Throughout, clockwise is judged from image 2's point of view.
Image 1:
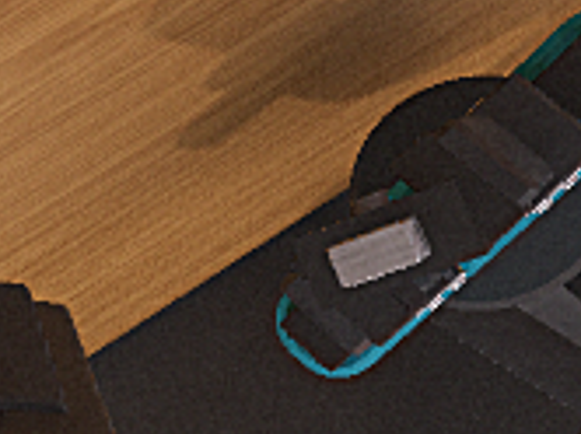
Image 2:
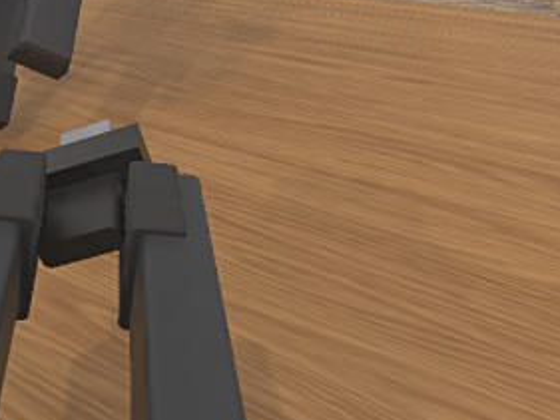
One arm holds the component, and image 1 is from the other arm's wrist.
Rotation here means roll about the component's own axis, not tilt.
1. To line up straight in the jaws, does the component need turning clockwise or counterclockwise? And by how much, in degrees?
clockwise, 24 degrees

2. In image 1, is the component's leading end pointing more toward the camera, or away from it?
toward
